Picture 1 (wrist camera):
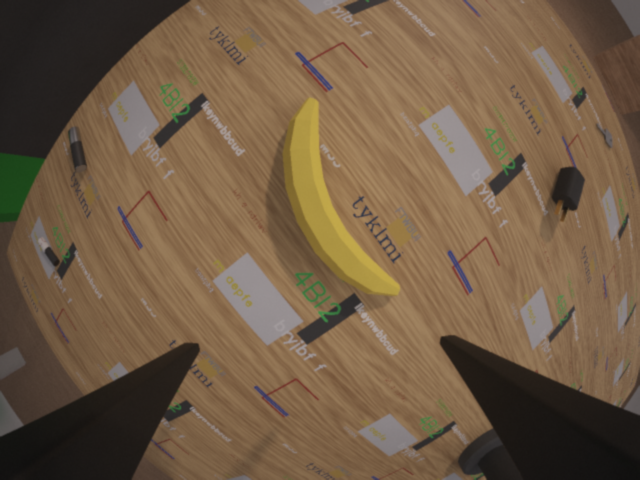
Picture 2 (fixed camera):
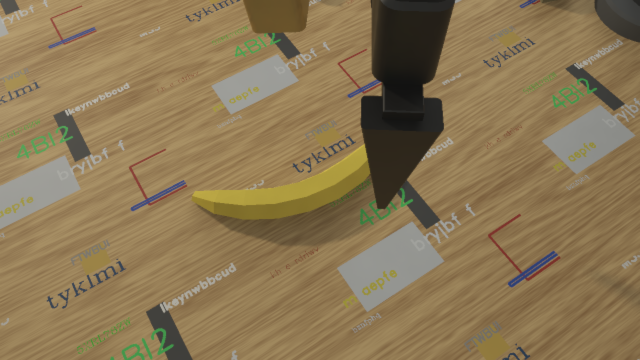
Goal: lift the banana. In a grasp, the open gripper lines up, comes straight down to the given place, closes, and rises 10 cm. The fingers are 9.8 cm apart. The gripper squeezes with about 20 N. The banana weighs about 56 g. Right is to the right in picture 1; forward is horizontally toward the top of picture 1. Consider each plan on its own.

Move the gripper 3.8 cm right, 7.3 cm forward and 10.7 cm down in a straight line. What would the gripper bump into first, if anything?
The banana

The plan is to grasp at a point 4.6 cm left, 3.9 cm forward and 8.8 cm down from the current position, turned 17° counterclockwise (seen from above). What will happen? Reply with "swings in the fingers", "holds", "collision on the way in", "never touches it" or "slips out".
collision on the way in

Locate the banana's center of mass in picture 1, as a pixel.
(325, 209)

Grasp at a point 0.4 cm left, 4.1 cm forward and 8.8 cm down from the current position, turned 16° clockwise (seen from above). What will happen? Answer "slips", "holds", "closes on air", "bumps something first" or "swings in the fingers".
slips

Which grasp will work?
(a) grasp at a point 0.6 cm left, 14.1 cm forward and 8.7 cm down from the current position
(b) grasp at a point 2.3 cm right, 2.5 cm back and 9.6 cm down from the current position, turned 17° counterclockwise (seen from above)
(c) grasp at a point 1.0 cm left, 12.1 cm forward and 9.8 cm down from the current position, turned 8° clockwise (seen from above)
(c)

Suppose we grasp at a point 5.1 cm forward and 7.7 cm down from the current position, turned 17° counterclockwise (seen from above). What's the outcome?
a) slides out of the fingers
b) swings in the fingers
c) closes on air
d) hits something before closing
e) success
c

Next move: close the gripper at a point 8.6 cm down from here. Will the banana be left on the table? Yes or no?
Yes

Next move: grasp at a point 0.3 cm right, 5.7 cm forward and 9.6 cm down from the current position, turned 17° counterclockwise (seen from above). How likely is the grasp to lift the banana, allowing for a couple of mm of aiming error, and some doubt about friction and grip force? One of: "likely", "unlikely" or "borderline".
likely

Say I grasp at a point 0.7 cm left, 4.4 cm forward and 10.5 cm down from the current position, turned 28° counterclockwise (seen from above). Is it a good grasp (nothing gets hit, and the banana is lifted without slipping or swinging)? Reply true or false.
false

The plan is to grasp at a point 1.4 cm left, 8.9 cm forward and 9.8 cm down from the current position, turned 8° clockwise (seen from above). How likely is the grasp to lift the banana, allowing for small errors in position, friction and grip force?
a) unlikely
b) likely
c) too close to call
b
